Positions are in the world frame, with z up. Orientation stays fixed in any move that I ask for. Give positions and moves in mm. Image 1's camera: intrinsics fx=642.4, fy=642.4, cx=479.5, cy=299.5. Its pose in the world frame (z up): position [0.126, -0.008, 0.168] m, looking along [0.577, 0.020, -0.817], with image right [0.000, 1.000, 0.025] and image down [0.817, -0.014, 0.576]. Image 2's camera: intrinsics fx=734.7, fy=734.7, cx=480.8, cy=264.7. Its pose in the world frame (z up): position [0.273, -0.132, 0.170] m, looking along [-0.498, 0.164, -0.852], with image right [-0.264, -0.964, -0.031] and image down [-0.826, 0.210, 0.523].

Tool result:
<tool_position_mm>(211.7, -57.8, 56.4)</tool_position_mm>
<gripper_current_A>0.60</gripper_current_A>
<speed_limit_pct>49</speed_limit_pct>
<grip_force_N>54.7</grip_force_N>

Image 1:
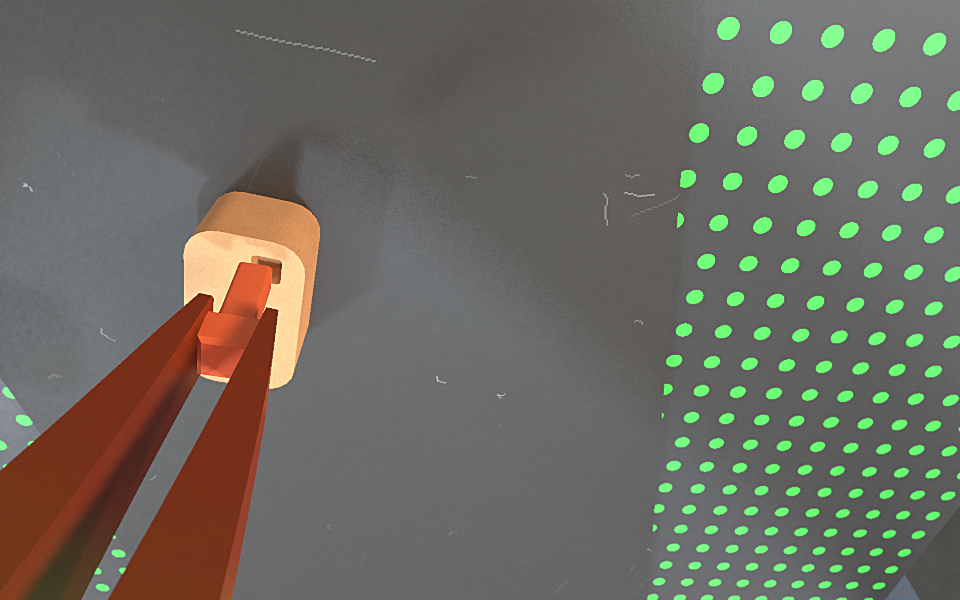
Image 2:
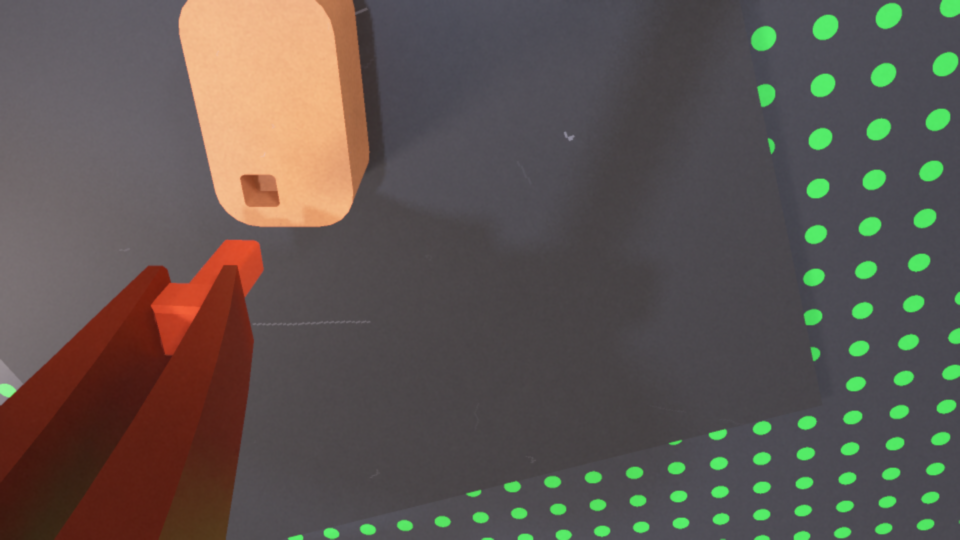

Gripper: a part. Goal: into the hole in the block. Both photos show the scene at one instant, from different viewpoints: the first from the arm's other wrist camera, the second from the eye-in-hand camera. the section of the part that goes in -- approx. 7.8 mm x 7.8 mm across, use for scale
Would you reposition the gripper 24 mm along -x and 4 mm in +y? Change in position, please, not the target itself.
(-24.0, 4.0, 0.0)
